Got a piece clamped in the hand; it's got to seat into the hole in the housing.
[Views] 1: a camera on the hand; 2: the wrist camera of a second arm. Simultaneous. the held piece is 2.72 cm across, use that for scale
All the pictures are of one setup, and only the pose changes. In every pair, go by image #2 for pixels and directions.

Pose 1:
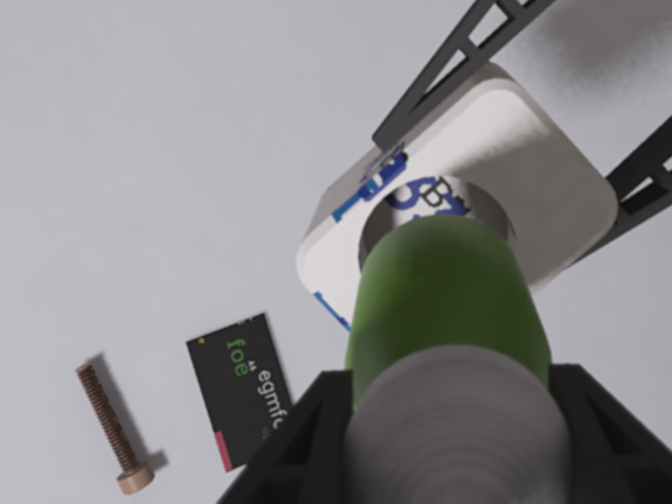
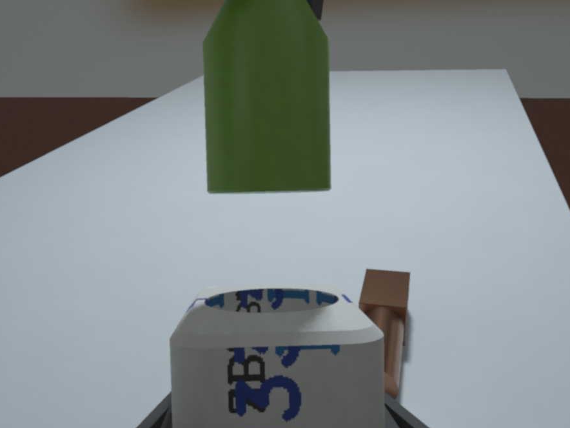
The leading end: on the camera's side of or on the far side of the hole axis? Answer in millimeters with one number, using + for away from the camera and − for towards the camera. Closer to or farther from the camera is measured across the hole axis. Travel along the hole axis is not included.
0.0
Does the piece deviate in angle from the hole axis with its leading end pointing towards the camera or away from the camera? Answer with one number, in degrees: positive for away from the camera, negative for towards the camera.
0

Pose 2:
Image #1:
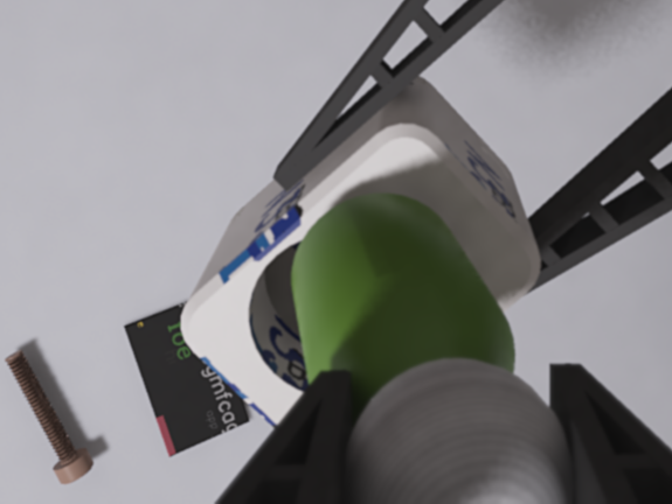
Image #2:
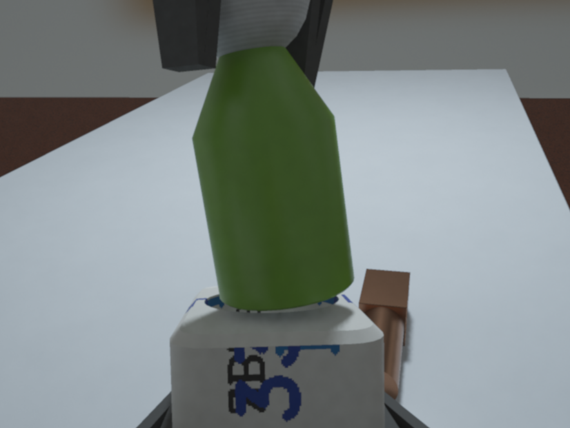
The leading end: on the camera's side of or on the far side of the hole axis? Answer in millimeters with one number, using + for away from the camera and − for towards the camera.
-11.3
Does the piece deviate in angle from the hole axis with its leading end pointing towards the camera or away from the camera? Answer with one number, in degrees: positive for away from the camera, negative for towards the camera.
8

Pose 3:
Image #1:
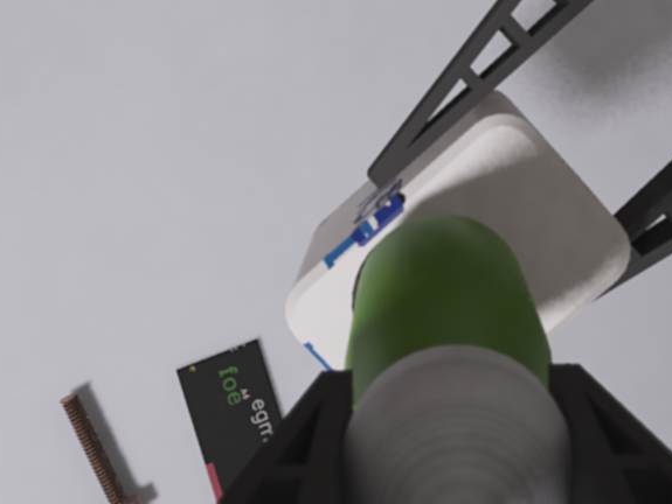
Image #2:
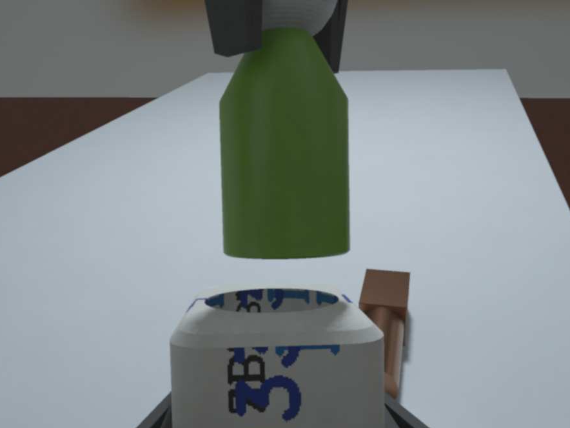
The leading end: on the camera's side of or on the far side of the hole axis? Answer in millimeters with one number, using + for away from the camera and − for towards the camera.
-3.4
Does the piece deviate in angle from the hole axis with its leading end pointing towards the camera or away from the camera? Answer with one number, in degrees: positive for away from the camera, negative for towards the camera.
0

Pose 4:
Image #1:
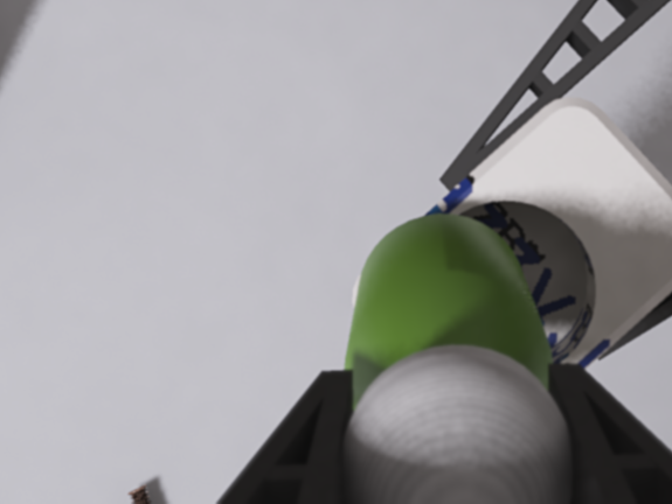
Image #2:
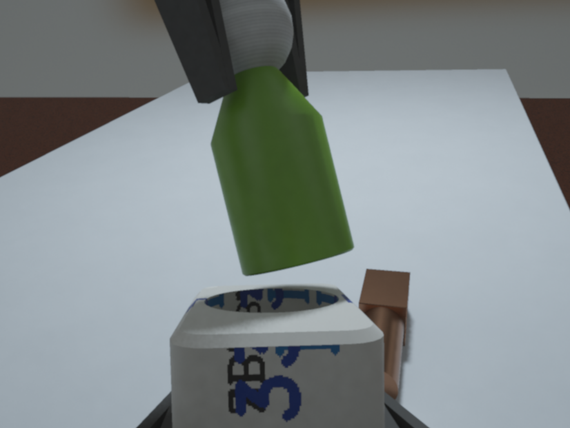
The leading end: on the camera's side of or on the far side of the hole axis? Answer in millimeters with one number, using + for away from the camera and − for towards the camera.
8.4
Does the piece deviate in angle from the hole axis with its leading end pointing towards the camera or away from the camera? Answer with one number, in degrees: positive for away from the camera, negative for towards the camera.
-3

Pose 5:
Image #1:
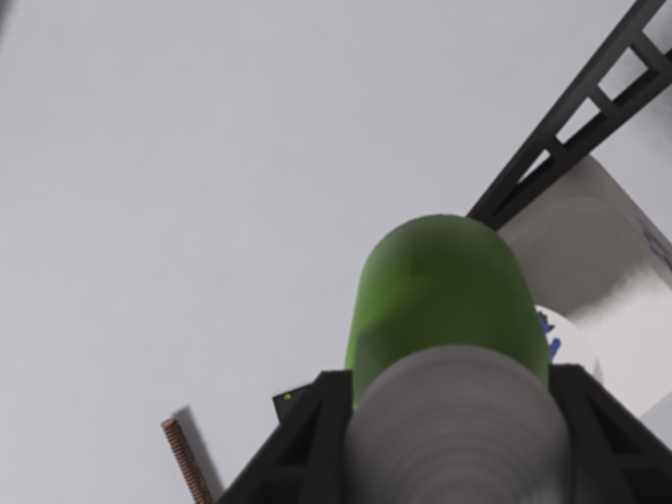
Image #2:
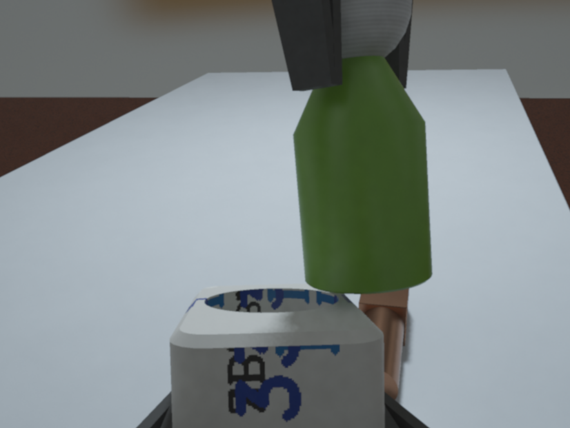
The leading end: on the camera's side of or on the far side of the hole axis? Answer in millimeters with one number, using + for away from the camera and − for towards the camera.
-0.3
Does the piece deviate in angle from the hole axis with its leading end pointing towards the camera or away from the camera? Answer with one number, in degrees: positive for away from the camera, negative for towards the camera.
6

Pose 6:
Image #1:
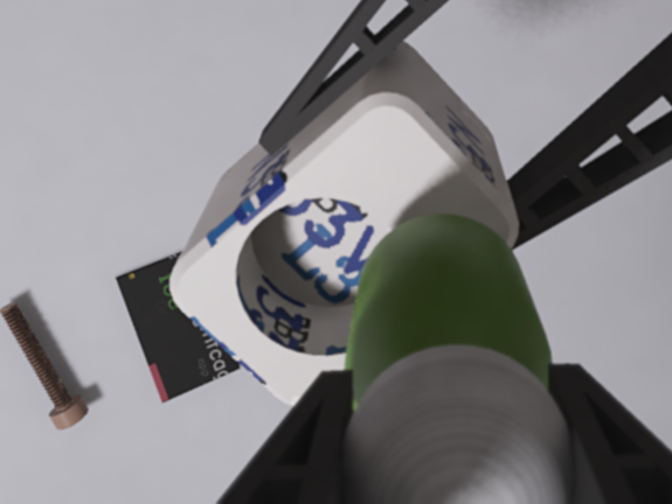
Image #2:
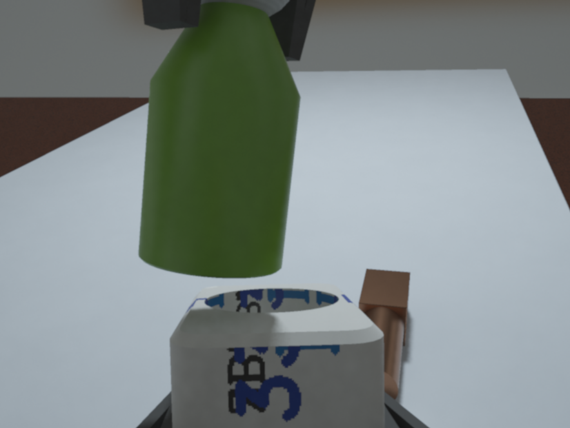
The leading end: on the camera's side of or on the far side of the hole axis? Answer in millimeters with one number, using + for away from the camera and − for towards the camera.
-16.0
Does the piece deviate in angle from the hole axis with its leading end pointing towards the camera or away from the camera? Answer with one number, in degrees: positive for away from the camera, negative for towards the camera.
6
